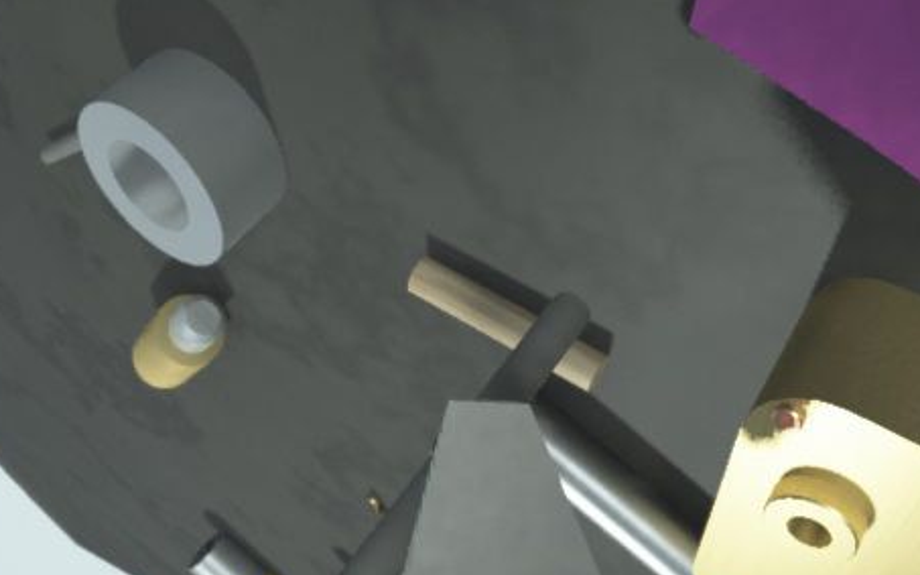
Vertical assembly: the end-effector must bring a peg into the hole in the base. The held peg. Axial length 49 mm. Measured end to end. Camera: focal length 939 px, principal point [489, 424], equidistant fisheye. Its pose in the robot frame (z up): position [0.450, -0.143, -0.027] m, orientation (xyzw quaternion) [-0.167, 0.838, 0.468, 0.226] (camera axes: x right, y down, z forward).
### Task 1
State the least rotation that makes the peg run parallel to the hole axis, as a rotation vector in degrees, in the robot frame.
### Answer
[0, 0, 0]

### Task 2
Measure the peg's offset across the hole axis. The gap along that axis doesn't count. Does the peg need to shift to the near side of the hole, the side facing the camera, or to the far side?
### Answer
far

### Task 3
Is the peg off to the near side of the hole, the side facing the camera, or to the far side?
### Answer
near

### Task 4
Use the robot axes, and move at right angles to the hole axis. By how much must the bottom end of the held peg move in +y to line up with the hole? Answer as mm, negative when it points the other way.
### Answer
+19.5

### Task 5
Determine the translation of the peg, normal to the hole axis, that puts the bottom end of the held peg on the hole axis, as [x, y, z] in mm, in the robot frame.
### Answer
[-40.5, 19.5, 0.0]

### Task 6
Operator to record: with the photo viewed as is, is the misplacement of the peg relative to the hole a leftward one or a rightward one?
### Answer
Leftward

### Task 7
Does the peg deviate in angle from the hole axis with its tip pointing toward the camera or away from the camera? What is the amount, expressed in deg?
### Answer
0°
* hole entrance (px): [809, 532]
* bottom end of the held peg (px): [572, 308]
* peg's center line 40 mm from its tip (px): [380, 561]
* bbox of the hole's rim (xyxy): [786, 515, 832, 548]
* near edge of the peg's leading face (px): [576, 295]
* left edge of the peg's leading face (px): [554, 298]
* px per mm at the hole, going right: 7.1
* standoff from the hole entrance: 1.2 mm
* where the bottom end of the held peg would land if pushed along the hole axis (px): [577, 302]
